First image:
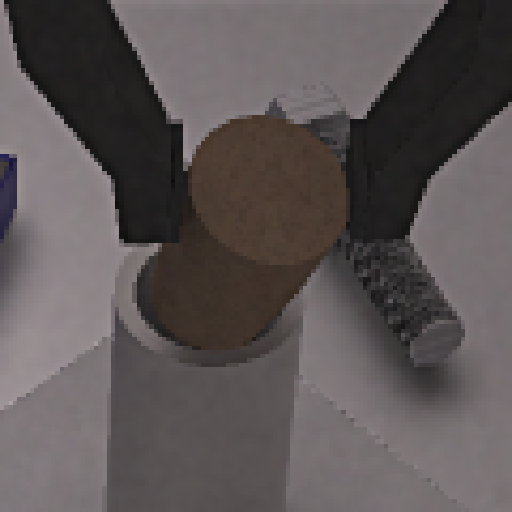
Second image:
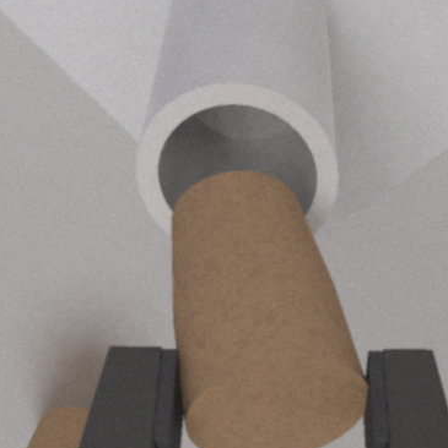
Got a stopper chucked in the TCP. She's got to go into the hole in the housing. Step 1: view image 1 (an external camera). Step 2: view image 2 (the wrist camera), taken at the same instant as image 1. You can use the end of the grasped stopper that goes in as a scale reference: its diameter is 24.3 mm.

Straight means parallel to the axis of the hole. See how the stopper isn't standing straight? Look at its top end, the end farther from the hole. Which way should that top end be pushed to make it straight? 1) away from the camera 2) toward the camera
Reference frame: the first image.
1
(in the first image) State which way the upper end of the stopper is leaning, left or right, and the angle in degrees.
Right, 12 degrees
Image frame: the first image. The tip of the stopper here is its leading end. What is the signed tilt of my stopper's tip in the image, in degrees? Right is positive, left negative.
-12°
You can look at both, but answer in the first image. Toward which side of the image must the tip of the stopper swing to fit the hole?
Right
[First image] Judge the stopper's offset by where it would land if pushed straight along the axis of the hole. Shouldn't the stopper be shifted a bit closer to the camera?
No
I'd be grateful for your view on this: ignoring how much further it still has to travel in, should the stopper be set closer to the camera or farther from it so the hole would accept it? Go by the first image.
farther
